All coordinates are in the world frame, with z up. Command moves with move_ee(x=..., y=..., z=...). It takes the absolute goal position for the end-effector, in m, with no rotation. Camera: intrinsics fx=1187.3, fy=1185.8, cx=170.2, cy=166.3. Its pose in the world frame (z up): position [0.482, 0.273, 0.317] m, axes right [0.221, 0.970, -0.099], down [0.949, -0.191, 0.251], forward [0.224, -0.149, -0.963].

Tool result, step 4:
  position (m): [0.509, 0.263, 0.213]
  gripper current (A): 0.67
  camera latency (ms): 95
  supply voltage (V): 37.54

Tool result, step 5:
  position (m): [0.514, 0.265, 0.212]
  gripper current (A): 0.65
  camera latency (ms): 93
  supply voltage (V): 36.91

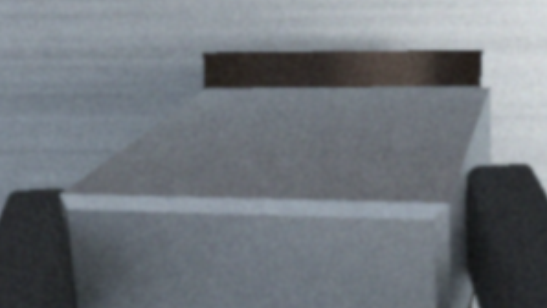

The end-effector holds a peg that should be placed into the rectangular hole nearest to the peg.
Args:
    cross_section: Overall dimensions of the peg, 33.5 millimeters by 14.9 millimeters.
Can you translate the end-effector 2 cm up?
move_ee(x=0.514, y=0.265, z=0.232)
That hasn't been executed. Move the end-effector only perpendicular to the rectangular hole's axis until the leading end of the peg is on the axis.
move_ee(x=0.514, y=0.265, z=0.212)
